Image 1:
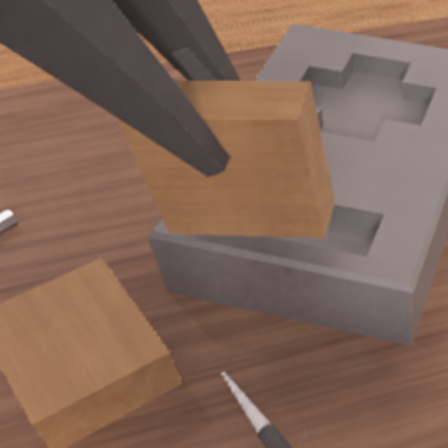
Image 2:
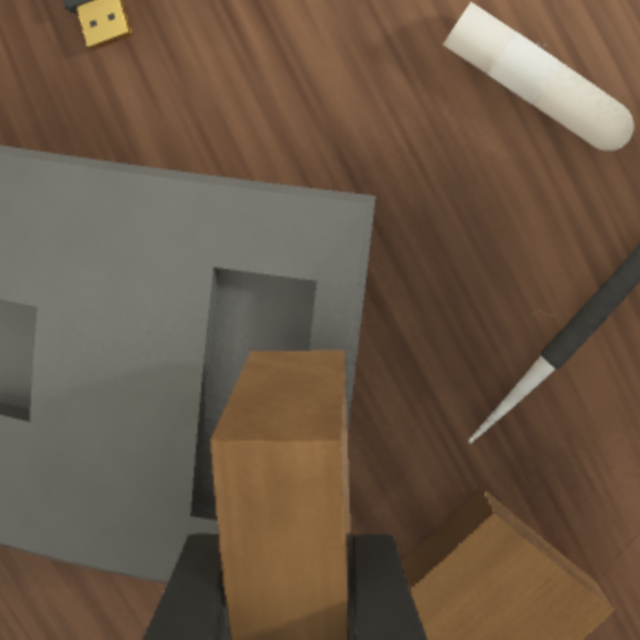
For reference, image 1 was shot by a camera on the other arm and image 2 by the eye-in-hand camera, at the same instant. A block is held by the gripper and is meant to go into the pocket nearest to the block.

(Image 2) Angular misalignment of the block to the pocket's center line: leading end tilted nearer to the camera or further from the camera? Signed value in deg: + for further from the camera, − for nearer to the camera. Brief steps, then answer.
If it were straight, the block would be seen about 20° from end-on
It's seen about 26° from end-on
Its tail end leans 26 - 20 = 6° further from the camera, so its leading end points nearer to the camera
Answer: -6
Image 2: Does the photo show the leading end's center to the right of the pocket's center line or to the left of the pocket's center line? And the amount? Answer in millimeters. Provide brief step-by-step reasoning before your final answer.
Leading end at [303, 473], pocket at [250, 404]
Gap along the axis ≈ 10.2 mm
Pushed straight in, it lands at [305, 458]
Its miss has a component of 68.4 px to the right
Scale that way ≈ 4.52 px/mm
Offset = 68.4 / 4.52 = 15.1 mm
Answer: right, 15.1 mm
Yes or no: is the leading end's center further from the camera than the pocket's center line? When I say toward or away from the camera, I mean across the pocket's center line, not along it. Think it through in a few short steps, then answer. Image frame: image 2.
Image 2: leading end at [303, 473], pocket at [250, 404]
Image 1: leading end at [253, 217], pocket at [298, 219]
Let g be the gap along the axis, d the offset away from image 2's camera, and s the offset to the right in image 2
s ≈ 15.1 mm
In image 2 it looks 8.8 mm out along the axis: 0.28 g + 0.95 d - 0.14 s = 8.8
In image 1 it looks 2.5 mm out along the axis: 0.73 g + 0.4 d - 0.55 s = 2.5
Solving: g = 10.1 mm, d = 8.5 mm
Answer: yes
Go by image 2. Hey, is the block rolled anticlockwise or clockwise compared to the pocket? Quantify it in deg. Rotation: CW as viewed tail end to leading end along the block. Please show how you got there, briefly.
Across its leading end, its midline runs from [258, 473] to [348, 472]
Matched to the pocket, that would run from [258, 467] to [348, 478]
So it's rolled about 8° anticlockwise
Answer: anticlockwise, 8 degrees
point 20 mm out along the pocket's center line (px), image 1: [292, 177]
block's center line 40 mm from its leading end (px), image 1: [221, 120]
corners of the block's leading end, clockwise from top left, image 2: [250, 350], [344, 349], [352, 580], [266, 580]
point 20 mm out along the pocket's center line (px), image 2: [238, 429]
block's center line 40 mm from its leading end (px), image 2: [289, 572]
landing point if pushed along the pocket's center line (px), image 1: [257, 238]
